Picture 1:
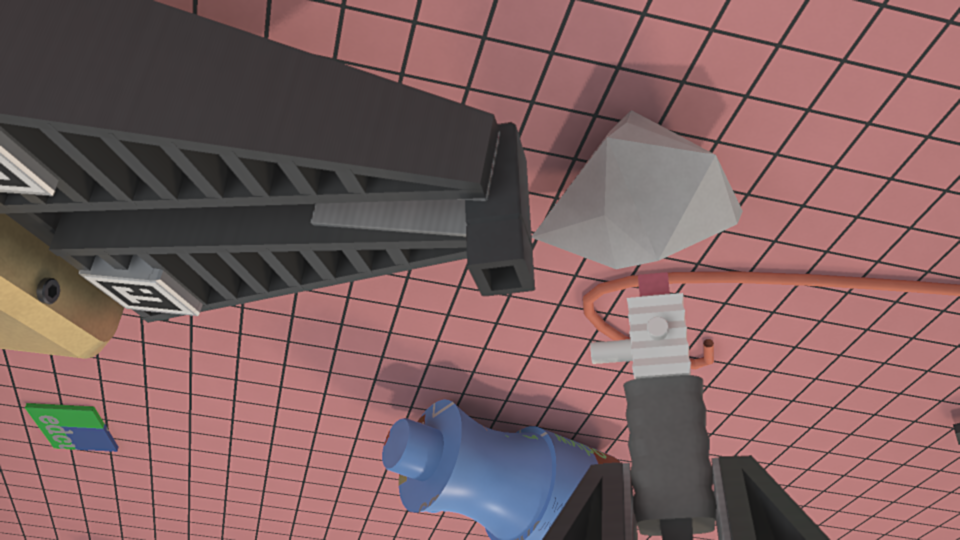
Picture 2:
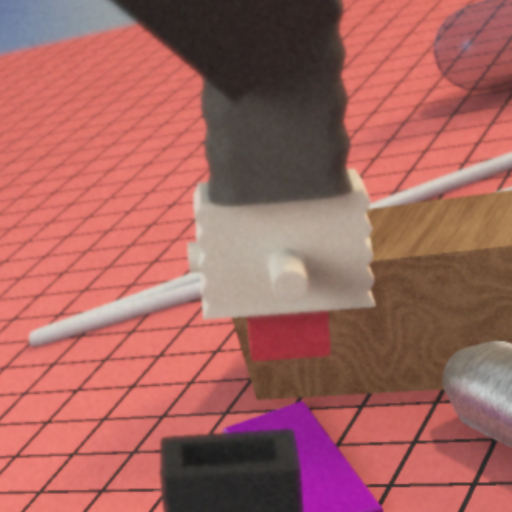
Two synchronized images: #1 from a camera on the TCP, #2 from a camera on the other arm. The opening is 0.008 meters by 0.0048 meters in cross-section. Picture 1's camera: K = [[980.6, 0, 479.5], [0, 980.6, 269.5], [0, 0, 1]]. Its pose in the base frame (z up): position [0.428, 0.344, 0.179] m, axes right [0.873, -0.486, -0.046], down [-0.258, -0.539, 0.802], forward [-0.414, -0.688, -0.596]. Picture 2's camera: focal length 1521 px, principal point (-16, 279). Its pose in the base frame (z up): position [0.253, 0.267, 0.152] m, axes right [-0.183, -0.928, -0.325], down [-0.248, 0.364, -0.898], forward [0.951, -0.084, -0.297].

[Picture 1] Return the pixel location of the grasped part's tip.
(653, 283)
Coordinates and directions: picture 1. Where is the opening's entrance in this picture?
(502, 278)
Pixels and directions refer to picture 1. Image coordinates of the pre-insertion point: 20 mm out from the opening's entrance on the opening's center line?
(508, 408)
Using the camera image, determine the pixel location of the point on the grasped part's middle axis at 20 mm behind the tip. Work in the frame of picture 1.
(665, 411)
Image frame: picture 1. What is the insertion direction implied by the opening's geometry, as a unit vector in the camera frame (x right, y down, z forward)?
[-0.04, -0.90, 0.43]
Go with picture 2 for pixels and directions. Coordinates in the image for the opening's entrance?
(228, 452)
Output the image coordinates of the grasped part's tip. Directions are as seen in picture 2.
(289, 350)
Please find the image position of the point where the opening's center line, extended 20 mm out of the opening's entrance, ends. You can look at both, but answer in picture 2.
(210, 230)
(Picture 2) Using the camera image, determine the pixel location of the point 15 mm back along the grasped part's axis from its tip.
(279, 206)
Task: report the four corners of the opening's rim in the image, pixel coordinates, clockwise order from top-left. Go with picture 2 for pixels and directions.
(181, 444), (273, 438), (277, 461), (181, 467)
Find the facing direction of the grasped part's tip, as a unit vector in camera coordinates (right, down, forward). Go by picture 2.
[0.13, 0.94, 0.32]
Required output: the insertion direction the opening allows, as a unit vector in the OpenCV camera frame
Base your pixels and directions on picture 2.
[0.12, 0.95, 0.29]
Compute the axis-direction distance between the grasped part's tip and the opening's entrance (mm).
0.6
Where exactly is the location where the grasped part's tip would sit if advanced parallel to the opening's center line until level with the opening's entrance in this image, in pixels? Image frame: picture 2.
(289, 356)
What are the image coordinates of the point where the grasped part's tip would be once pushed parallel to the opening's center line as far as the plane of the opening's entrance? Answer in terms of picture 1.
(653, 279)
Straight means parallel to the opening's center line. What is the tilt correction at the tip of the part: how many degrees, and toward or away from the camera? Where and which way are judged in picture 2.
2° toward the camera
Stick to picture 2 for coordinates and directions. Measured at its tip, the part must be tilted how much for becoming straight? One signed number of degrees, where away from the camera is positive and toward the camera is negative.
-2°
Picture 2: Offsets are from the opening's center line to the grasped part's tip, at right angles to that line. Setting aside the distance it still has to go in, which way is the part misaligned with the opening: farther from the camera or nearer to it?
Farther
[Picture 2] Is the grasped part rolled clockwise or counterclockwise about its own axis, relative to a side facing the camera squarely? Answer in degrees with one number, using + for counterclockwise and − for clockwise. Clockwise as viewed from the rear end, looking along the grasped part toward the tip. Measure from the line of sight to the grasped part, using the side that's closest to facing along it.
3
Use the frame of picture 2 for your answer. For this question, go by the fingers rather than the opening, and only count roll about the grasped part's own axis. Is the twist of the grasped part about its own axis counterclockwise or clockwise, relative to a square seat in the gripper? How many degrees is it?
0 deg
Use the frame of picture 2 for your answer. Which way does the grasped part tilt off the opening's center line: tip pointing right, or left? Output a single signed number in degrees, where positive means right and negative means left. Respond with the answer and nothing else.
0
